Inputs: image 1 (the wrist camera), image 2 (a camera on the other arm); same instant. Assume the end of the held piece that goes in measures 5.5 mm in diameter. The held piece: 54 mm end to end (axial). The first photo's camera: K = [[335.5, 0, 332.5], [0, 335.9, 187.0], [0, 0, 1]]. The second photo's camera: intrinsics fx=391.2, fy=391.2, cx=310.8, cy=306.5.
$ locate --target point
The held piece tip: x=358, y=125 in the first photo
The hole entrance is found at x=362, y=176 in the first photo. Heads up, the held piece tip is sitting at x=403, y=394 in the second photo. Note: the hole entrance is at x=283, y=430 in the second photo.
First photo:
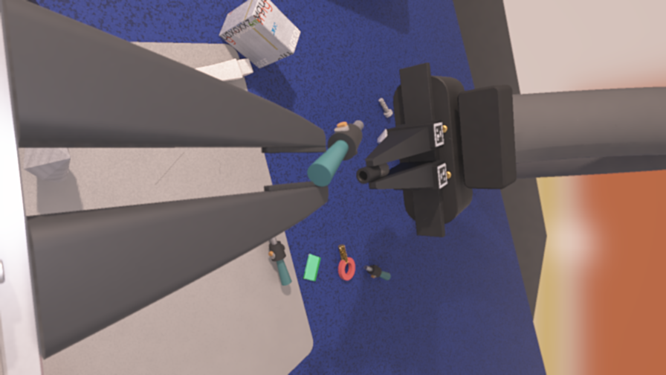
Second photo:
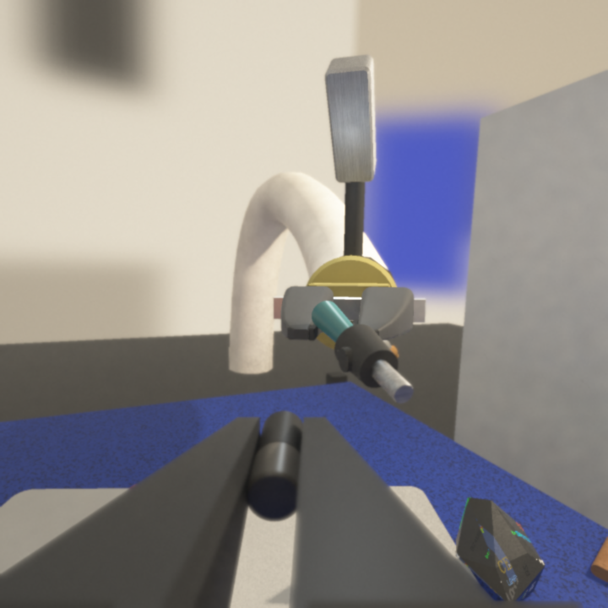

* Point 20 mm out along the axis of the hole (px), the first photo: x=342, y=183
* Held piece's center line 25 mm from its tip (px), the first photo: x=343, y=144
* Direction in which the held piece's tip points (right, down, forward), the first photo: [0.36, -0.52, 0.77]
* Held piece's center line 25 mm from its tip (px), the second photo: x=359, y=349
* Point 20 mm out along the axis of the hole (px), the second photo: x=288, y=396
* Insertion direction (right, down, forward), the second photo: [0.00, 0.17, -0.99]
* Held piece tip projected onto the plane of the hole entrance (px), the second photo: x=410, y=405
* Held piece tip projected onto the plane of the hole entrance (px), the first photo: x=365, y=124
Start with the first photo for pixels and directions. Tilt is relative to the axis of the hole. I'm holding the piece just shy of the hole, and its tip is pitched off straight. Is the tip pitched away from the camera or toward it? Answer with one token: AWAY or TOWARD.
AWAY
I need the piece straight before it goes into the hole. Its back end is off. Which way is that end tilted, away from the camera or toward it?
Toward the camera.
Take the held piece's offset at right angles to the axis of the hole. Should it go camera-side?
No.
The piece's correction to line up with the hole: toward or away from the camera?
Away
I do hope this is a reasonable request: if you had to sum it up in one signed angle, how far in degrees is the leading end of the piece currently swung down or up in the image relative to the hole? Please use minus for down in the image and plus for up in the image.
+20°
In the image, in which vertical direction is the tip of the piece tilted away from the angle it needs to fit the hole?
Up
